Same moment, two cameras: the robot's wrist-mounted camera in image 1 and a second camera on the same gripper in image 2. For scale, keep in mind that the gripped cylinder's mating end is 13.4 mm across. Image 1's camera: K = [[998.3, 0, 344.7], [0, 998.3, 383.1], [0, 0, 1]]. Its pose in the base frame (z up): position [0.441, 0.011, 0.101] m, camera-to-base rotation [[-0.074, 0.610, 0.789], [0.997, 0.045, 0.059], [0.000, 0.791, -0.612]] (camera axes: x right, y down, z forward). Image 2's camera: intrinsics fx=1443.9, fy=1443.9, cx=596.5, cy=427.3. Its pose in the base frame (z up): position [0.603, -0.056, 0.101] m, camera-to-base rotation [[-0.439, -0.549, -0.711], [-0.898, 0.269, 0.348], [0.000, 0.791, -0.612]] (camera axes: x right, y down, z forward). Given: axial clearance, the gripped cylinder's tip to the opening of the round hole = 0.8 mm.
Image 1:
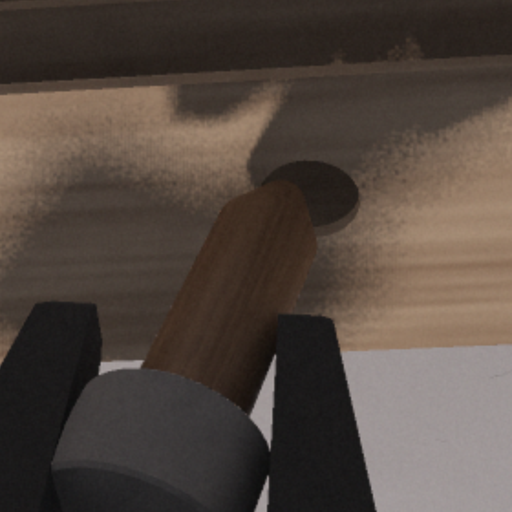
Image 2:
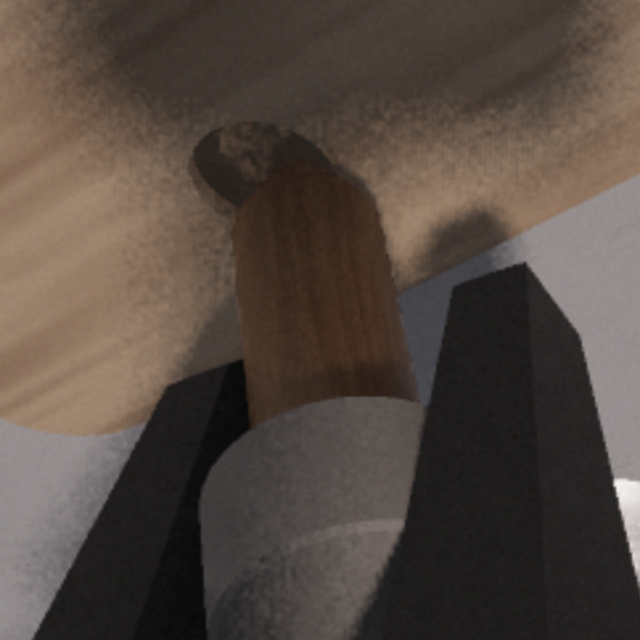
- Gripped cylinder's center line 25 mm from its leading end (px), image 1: (223, 330)
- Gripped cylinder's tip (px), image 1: (285, 196)
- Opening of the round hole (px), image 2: (264, 178)
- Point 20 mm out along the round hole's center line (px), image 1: (305, 310)

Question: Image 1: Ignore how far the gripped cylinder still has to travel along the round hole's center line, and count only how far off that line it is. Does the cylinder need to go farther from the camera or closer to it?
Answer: Farther from the camera, by 1.3 mm.

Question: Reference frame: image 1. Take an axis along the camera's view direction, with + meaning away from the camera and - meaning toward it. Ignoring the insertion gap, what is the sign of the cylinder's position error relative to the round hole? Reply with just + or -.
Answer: -
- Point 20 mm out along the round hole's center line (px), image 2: (231, 337)
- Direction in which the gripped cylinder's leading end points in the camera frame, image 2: [-0.23, -0.70, 0.68]

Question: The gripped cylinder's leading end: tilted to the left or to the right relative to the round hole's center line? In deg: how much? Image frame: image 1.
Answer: 15° right

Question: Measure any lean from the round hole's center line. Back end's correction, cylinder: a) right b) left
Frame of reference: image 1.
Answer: a

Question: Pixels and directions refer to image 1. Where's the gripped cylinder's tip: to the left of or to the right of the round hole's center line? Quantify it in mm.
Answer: 3.2 mm left

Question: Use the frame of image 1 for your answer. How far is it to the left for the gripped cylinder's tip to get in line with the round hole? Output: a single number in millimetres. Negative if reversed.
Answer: -3.2
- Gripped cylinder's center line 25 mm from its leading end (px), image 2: (327, 359)
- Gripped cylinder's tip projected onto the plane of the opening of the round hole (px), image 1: (285, 191)

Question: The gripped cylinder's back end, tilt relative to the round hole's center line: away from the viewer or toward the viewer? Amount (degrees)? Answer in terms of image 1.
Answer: 0°
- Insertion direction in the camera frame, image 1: [0.00, -0.79, 0.61]
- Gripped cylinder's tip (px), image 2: (299, 183)
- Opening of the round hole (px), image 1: (309, 200)
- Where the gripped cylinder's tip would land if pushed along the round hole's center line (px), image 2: (300, 176)
